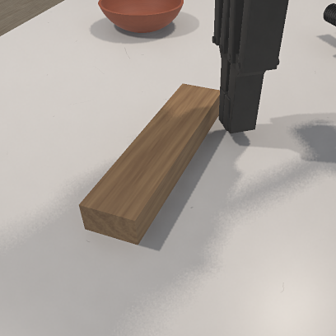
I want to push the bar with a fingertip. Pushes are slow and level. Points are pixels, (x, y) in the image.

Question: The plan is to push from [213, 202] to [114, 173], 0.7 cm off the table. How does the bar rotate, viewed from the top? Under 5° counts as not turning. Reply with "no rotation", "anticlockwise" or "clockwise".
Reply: clockwise
